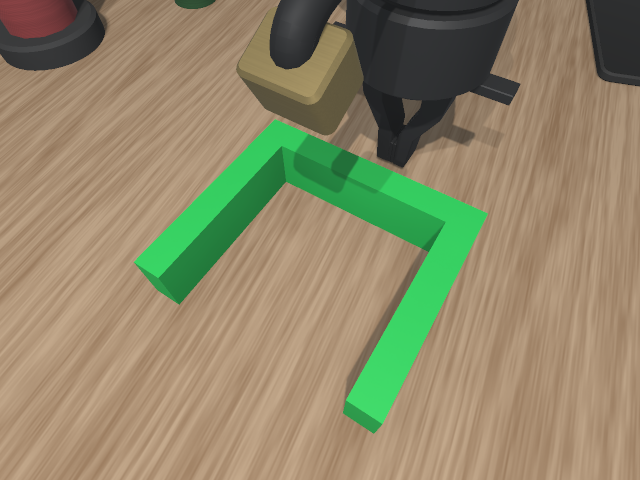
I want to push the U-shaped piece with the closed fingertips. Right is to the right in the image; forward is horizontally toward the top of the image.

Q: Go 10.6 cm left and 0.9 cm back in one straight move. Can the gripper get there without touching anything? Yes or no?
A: No
